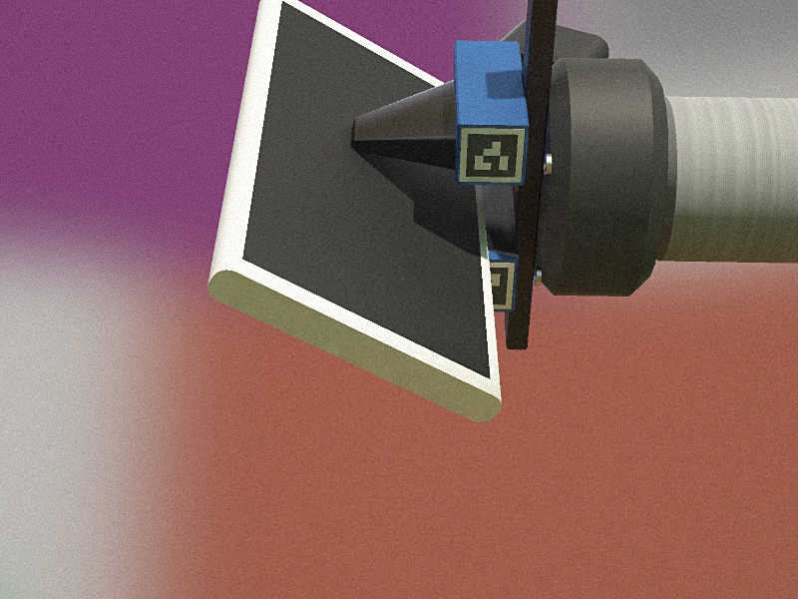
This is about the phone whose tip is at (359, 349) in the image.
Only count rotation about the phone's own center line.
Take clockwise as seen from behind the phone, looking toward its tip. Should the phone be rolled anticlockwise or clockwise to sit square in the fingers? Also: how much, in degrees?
32° clockwise

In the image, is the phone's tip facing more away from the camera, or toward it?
Toward
